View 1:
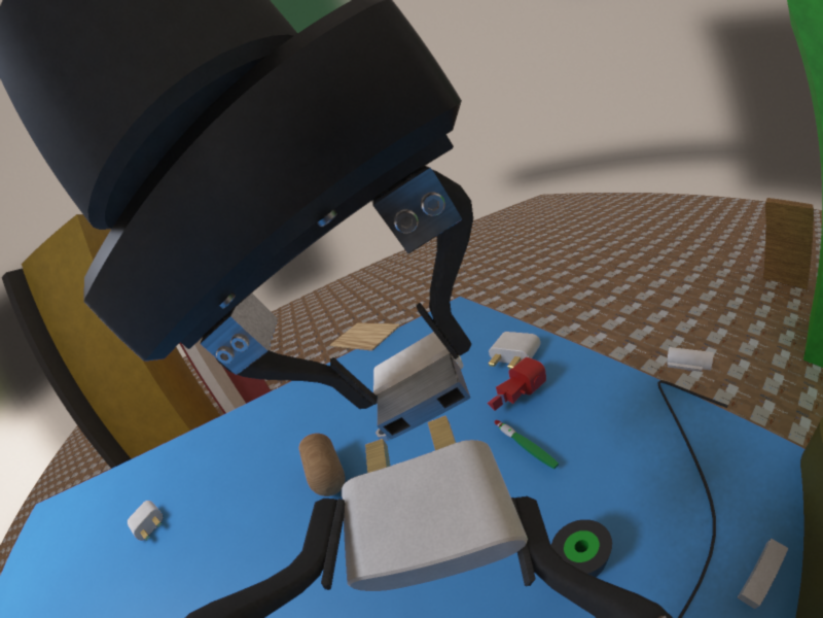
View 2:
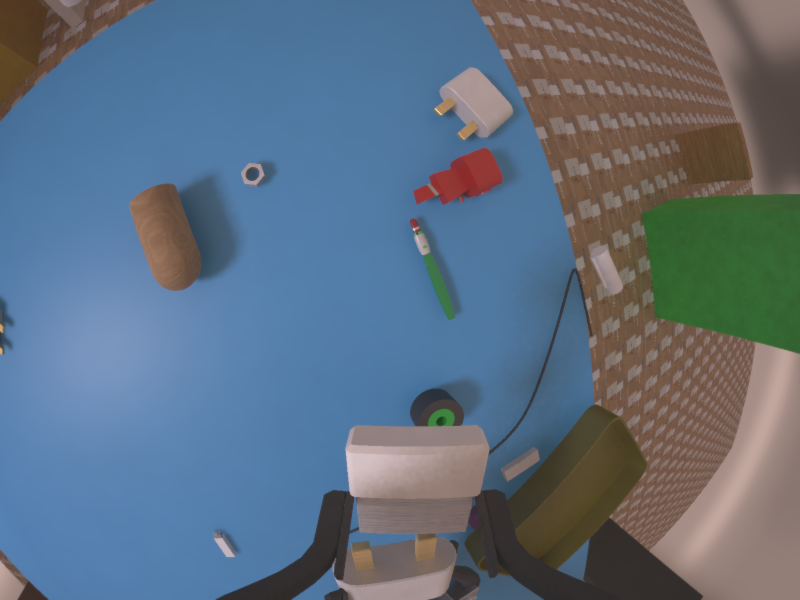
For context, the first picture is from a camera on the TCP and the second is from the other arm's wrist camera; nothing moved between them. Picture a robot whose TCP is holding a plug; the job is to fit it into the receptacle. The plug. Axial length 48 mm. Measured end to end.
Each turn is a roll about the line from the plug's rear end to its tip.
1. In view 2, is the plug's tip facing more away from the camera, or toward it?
toward
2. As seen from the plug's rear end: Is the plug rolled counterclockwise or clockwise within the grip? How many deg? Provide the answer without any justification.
counterclockwise, 21°
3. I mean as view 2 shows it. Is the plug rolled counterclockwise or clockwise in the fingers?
clockwise
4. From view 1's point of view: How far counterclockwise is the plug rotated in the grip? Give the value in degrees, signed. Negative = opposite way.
21
